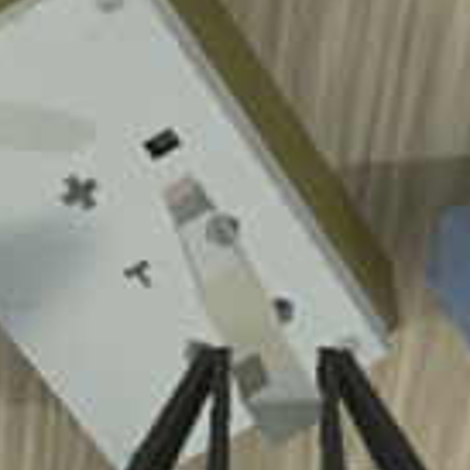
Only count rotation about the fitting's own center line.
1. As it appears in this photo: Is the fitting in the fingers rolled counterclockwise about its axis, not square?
Yes

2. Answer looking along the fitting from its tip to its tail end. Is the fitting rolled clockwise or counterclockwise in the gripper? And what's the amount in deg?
31 deg clockwise

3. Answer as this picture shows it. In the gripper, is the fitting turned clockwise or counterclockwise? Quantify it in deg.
31 deg counterclockwise
